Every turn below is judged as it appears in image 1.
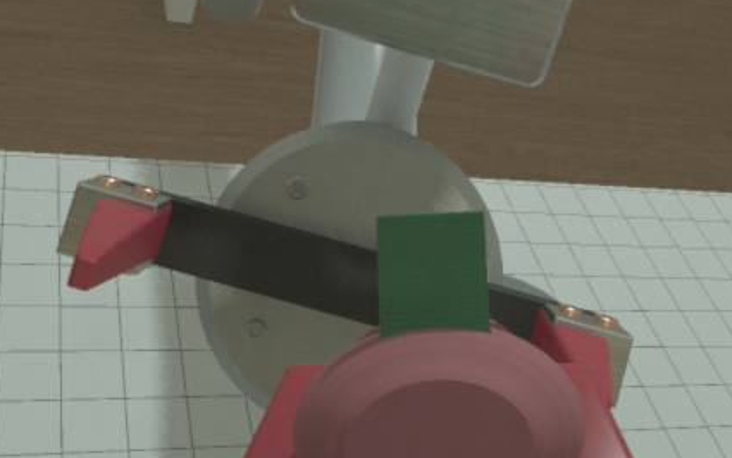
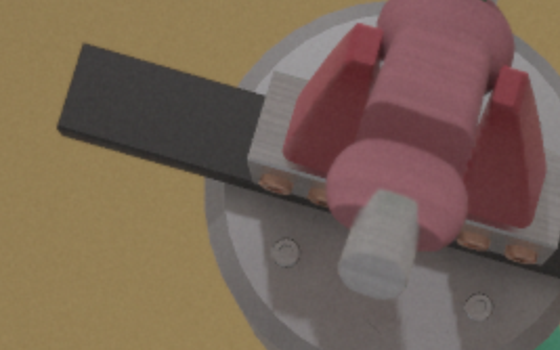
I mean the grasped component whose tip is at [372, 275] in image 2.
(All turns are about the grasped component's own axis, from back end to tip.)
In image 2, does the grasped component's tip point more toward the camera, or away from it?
toward

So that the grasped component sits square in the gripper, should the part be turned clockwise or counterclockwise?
clockwise
